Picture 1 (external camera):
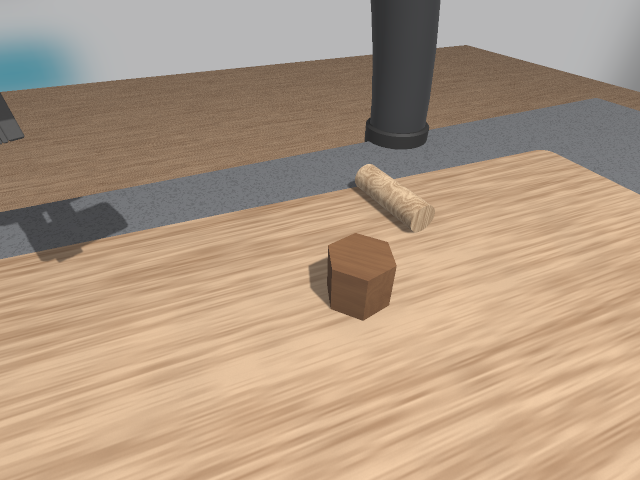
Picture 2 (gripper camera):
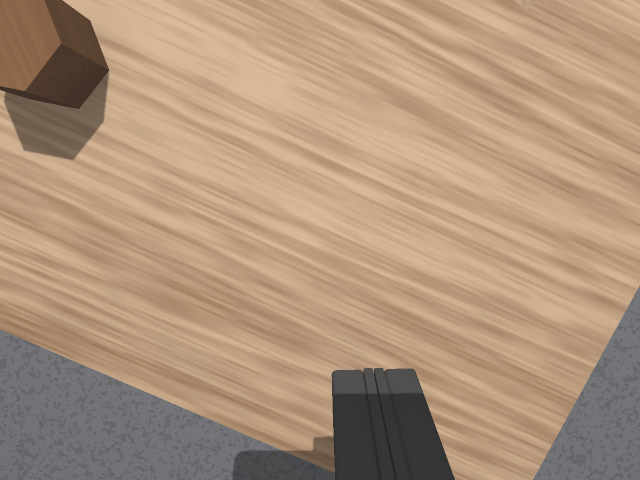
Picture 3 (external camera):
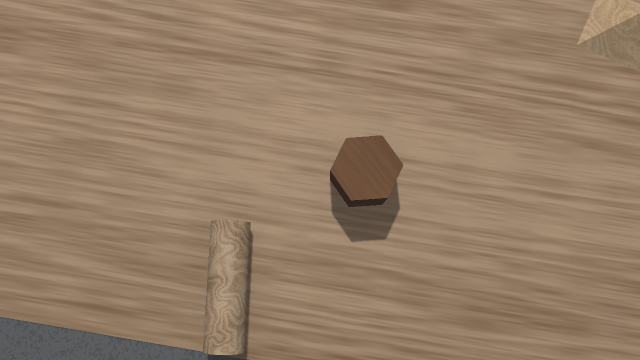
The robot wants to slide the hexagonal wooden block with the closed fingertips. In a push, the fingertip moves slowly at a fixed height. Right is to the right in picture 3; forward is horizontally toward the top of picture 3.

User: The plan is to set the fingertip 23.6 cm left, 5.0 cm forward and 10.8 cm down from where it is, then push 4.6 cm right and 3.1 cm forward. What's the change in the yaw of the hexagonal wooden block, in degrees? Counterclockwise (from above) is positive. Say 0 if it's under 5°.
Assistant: -26
